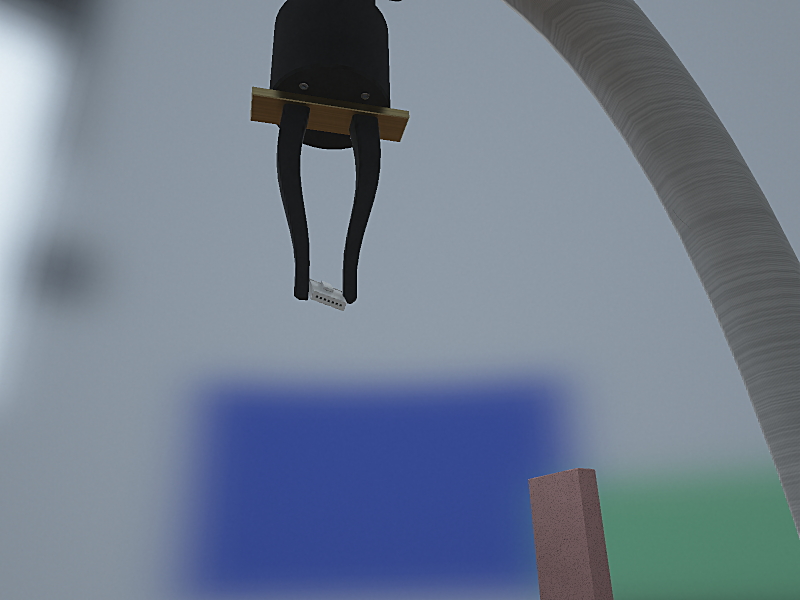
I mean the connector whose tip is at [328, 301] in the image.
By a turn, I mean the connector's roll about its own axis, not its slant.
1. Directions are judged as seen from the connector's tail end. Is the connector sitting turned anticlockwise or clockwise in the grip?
Anticlockwise
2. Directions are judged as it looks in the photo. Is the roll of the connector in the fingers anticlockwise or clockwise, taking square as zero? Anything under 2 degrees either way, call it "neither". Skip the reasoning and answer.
Clockwise
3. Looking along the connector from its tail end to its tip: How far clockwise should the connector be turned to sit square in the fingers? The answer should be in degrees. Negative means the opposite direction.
16
